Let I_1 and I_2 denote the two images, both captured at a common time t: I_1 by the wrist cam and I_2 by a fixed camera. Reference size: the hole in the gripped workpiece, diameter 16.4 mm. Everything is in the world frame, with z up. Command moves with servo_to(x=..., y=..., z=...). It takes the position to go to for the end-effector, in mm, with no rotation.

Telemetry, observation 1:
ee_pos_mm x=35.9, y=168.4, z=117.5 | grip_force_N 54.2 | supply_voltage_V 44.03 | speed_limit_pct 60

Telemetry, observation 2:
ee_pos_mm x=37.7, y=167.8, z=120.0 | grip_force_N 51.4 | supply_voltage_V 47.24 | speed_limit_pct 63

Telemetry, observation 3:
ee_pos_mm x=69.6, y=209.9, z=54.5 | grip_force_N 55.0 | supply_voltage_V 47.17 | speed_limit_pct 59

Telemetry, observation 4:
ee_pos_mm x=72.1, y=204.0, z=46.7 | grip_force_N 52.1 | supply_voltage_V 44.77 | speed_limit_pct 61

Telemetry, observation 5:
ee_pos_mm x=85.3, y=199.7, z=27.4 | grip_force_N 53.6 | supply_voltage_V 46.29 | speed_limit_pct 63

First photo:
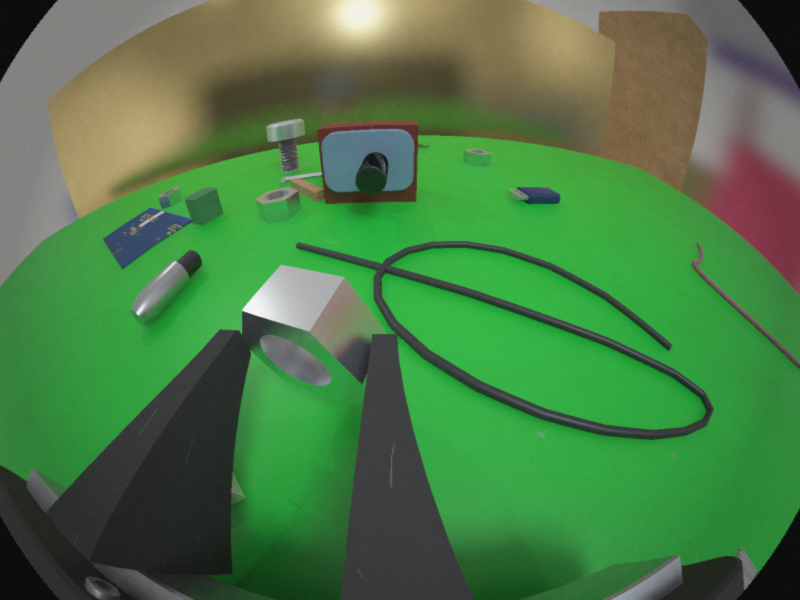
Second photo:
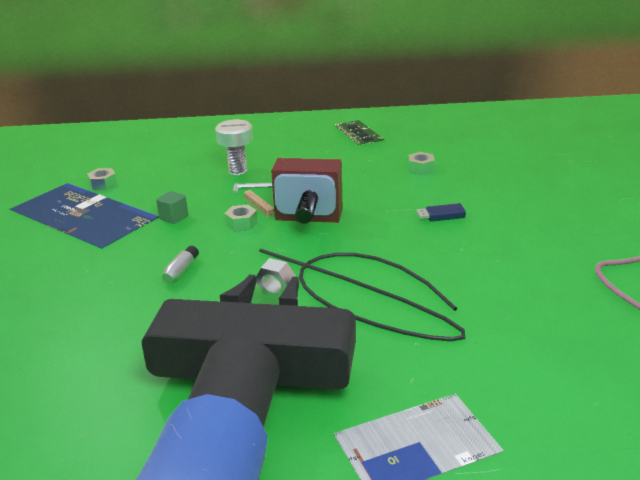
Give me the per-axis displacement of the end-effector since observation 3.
x=15.7, y=-10.2, z=-27.1
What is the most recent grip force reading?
53.6 N
